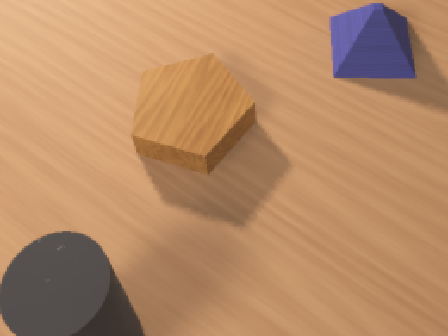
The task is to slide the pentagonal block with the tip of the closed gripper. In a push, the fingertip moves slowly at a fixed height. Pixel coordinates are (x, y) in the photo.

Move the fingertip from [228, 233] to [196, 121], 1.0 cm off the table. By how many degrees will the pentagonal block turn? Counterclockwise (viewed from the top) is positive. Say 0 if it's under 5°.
0
